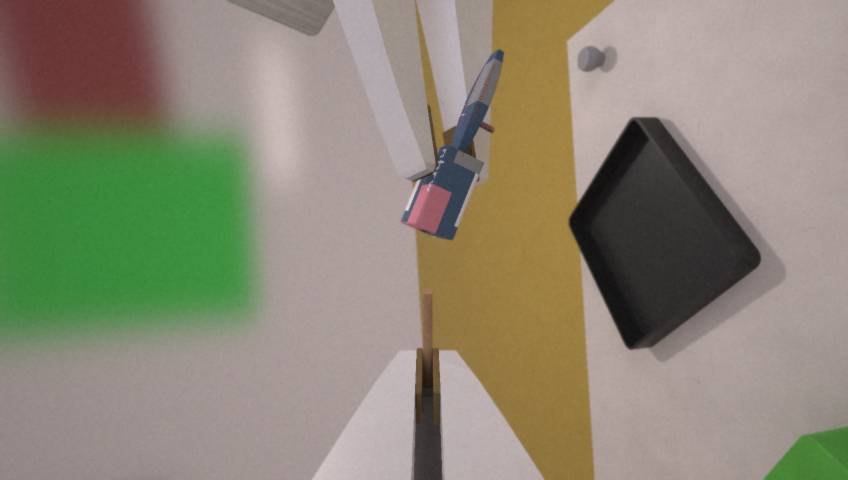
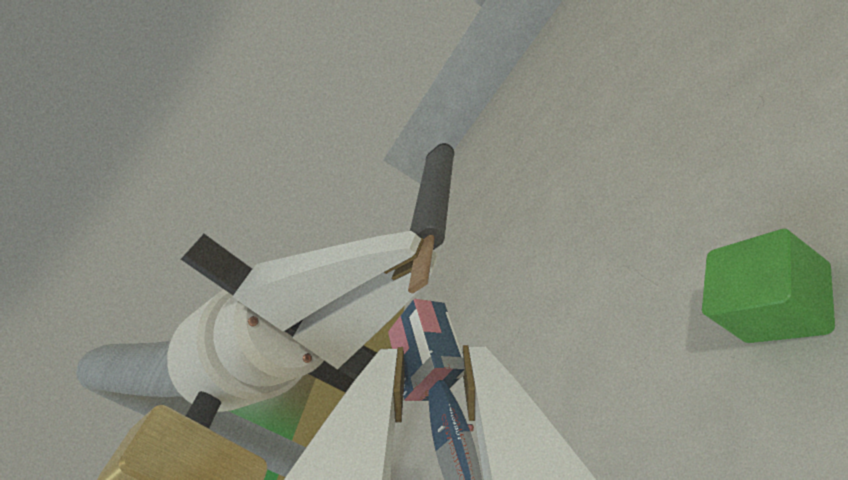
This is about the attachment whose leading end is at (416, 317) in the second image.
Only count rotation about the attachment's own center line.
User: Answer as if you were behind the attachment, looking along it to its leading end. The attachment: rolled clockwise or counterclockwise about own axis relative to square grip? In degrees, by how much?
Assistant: clockwise, 32°
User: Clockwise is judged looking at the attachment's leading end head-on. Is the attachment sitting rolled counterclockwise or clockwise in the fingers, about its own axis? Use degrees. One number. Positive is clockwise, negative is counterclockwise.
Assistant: -32
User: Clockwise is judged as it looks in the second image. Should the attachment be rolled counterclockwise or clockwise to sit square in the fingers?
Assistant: counterclockwise
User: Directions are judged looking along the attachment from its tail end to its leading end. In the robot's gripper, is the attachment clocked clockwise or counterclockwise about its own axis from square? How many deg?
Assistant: clockwise, 32°
